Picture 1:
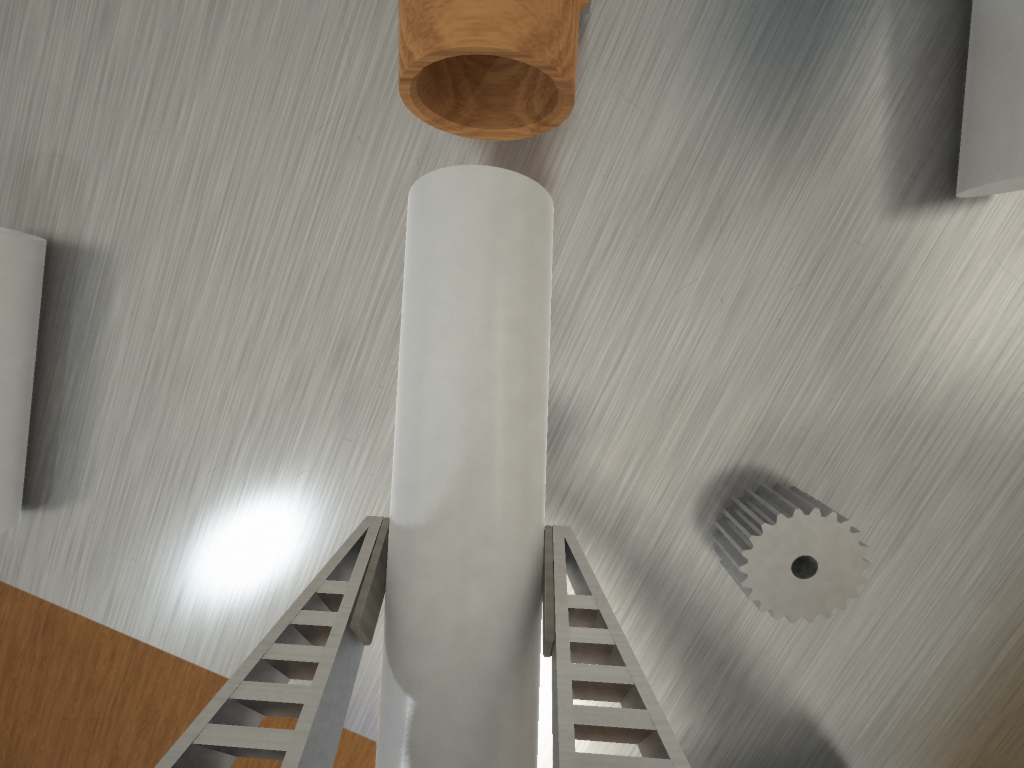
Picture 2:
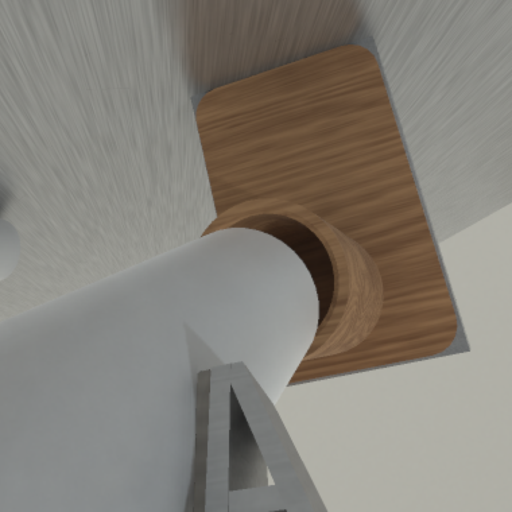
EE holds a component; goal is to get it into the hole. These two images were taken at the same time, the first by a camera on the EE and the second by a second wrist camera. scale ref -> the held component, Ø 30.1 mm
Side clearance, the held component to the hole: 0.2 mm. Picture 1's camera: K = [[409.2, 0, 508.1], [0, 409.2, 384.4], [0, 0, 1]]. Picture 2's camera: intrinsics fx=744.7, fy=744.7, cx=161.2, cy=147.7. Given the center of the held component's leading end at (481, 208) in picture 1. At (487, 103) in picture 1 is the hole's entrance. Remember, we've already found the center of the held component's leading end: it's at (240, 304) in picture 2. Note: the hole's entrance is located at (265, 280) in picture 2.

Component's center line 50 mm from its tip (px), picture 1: (471, 448)
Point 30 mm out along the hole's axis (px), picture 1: (483, 247)
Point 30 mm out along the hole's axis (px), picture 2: (224, 271)
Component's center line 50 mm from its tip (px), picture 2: (148, 384)
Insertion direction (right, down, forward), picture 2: [0.38, 0.21, 0.90]
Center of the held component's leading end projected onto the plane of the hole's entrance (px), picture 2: (270, 307)
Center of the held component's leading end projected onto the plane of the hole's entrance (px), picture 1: (485, 87)

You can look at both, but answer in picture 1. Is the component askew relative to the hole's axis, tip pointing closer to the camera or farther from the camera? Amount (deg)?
Farther, 13°

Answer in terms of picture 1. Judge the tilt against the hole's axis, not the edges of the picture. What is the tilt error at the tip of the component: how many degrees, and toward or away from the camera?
13° away from the camera

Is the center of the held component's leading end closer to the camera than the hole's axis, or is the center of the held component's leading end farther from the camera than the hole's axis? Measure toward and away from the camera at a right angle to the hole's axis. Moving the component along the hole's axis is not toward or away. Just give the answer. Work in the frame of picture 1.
Closer

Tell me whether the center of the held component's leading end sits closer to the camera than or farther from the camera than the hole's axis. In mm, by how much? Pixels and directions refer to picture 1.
Closer, 6.1 mm

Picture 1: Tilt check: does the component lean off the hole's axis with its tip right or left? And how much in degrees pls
Right, 1°

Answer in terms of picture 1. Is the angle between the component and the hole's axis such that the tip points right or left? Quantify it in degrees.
Right, 1°

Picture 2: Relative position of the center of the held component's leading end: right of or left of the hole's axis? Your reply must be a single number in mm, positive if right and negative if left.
1.1

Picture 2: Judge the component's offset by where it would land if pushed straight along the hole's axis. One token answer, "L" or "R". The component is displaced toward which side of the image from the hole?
R
